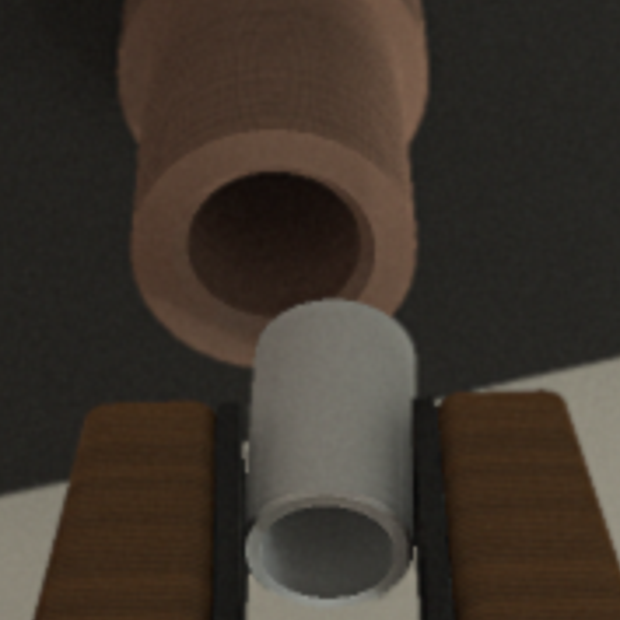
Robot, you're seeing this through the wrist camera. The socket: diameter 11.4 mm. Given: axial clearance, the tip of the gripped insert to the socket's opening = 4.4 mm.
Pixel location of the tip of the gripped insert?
[334, 359]
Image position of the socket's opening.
[274, 253]
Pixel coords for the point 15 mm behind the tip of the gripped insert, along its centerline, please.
[328, 527]
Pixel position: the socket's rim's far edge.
[276, 324]
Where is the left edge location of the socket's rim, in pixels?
[186, 254]
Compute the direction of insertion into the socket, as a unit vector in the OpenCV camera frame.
[-0.04, -0.57, 0.82]
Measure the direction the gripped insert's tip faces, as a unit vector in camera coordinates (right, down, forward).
[0.01, -0.67, 0.75]
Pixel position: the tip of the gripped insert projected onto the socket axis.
[274, 290]
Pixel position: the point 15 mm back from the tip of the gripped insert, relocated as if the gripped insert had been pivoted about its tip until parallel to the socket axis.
[340, 504]
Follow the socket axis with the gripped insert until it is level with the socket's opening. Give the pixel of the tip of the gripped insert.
[333, 321]
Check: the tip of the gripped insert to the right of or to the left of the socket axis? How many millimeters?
Right, 3.8 mm
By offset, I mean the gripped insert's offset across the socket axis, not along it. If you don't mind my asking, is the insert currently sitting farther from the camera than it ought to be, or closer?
farther
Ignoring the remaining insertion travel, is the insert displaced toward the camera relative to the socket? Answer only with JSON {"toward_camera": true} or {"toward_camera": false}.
{"toward_camera": false}
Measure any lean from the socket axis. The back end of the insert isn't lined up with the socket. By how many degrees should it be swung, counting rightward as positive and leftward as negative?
+3°
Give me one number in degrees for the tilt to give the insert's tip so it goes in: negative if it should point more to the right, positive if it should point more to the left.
+3°
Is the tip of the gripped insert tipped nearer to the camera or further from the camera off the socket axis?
Nearer
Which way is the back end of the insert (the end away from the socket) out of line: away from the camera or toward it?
Away from the camera
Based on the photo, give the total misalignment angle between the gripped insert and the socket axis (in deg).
8°
